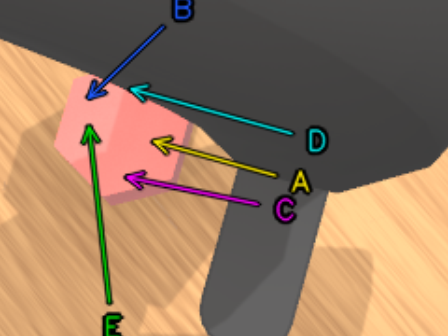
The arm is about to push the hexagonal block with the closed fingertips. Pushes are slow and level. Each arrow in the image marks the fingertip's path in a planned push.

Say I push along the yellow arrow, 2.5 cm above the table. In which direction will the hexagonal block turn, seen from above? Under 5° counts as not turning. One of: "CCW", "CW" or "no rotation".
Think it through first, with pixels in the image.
The push goes from [275, 175] to [154, 141].
In the image, it goes mostly left.
The center of mass is at [126, 135].
The push's line passes through the center of mass.
Pushing left, through the center of mass, slides it with almost no turn.
Answer: no rotation
